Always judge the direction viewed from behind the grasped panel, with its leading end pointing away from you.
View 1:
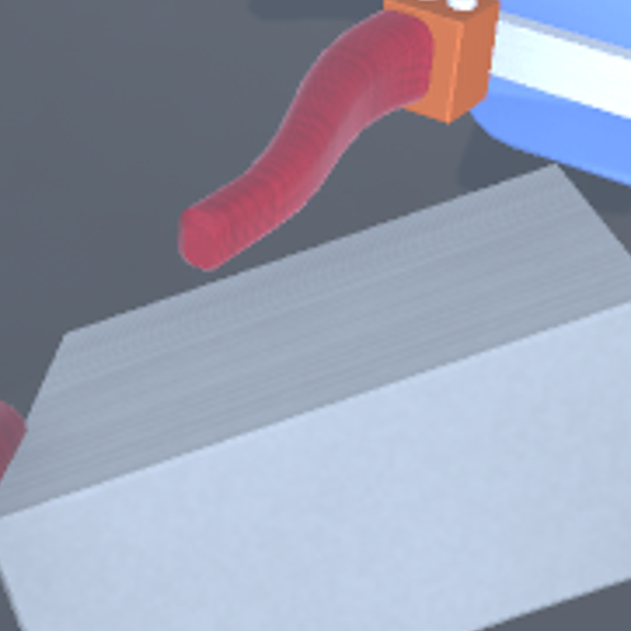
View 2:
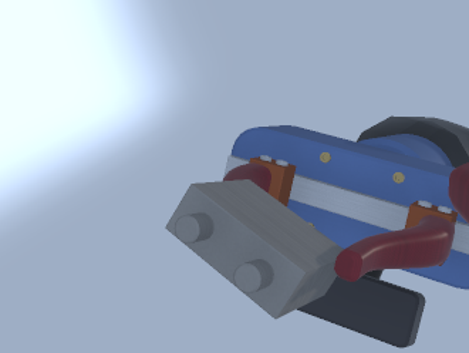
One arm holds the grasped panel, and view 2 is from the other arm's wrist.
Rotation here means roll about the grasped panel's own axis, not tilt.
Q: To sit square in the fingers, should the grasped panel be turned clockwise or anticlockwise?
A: Clockwise
